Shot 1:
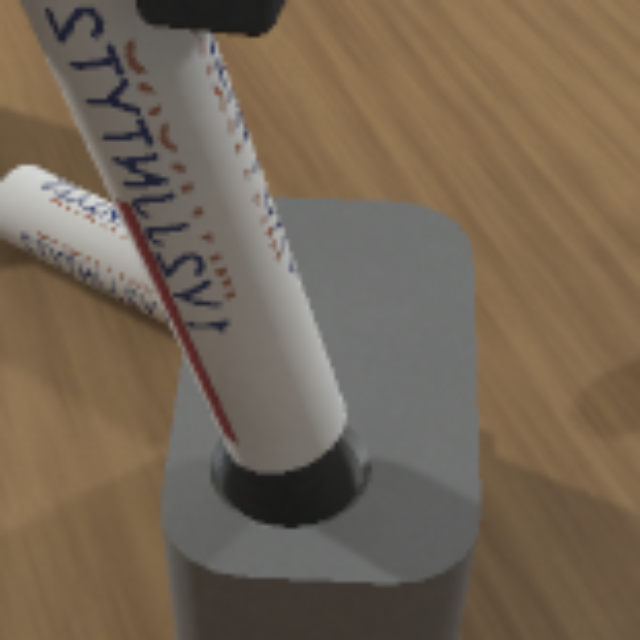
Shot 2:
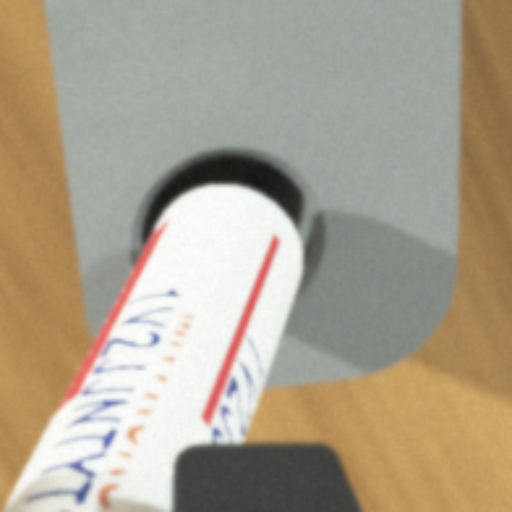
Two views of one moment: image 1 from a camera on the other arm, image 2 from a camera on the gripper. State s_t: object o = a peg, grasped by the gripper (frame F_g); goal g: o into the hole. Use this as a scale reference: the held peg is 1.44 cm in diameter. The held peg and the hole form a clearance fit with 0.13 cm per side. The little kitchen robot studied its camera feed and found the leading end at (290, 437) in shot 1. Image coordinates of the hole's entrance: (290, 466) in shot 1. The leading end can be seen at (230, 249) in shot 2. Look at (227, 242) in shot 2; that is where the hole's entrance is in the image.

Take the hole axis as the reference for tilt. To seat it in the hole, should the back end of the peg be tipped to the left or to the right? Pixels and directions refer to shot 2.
right
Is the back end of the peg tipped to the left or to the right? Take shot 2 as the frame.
left
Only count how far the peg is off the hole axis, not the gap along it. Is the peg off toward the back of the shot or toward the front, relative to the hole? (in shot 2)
Toward the front
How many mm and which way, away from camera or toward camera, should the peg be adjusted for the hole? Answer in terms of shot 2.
1 mm away from the camera.
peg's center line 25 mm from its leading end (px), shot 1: (223, 273)
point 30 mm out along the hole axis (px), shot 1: (290, 268)
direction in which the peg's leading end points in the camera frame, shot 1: [0.28, 0.58, 0.76]
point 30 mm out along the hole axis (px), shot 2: (261, 390)
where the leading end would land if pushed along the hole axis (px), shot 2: (226, 233)
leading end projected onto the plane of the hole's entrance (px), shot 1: (290, 459)
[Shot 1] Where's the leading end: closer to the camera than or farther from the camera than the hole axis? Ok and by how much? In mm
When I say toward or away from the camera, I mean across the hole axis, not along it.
1 mm farther
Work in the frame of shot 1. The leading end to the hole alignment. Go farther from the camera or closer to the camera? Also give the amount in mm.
1 mm closer
